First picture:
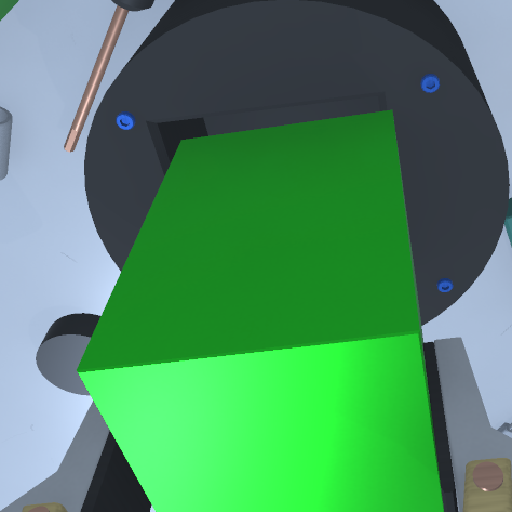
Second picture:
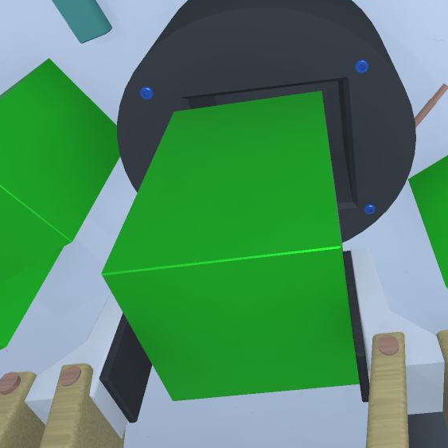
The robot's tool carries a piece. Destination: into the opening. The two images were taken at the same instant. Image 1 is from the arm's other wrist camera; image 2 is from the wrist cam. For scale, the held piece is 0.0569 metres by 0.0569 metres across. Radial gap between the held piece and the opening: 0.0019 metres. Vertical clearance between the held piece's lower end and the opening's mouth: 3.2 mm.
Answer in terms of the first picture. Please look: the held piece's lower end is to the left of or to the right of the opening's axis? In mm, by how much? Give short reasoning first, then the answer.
Leading end at [306, 211], opening at [286, 206]
Gap along the axis ≈ 3.2 mm
Pushed straight in, it lands at [307, 205]
Its miss has a component of 20.4 px to the right
Scale that way ≈ 3.44 px/mm
Offset = 20.4 / 3.44 = 5.9 mm
Final answer: right, 5.9 mm
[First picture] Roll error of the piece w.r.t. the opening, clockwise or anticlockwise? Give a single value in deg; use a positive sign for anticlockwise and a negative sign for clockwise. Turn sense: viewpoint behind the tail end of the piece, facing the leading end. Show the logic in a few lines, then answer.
Across its leading end, its midline runs from [210, 224] to [404, 198]
Matched to the opening, that would run from [209, 222] to [404, 200]
So it's rolled about 1° anticlockwise
Final answer: 1
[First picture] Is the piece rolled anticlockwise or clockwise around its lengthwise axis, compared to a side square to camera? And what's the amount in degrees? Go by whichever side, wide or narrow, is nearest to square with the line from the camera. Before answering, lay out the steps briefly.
Across its leading end, its midline runs from [210, 224] to [404, 198]
Square to the camera, that would run from [206, 202] to [404, 221]
So it's rolled about 16° anticlockwise
Final answer: anticlockwise, 16°
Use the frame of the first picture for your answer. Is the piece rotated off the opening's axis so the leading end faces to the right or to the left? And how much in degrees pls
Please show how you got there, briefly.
Leading end at [306, 211]
50 mm back along its center line: [293, 340]
If it were straight, that would be at [293, 340]
The difference has a component of 0.0 px to the left
At about 4.5 px/mm, that's 0.0 / 4.5 = 0.0 mm
Its tail end leans asin(0.0 / 50) = 0° that way
Final answer: 0°
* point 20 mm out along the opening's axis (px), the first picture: [280, 248]
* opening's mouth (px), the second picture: [276, 156]
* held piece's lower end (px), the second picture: [261, 161]
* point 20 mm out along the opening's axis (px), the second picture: [274, 186]
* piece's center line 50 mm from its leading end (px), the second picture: [252, 252]
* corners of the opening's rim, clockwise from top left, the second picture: [186, 101], [343, 82], [353, 204], [220, 218]
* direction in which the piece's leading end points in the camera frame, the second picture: [-0.01, -0.54, 0.84]
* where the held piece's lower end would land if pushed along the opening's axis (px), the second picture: [261, 157]
